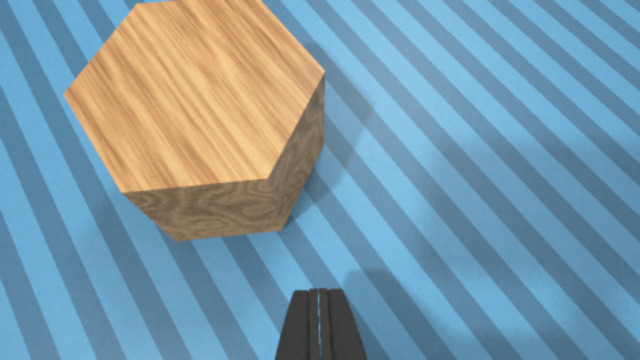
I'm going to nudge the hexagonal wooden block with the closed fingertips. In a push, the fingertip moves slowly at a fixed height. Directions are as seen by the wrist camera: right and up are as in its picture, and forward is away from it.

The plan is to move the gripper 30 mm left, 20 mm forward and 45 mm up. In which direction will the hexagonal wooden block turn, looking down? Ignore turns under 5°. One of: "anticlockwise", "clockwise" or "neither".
neither

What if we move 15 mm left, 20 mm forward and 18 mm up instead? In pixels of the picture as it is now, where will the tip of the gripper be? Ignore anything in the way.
(267, 232)

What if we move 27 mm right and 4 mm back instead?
(429, 317)

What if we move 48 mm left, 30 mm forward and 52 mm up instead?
(169, 122)

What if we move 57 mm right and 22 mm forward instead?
(505, 289)
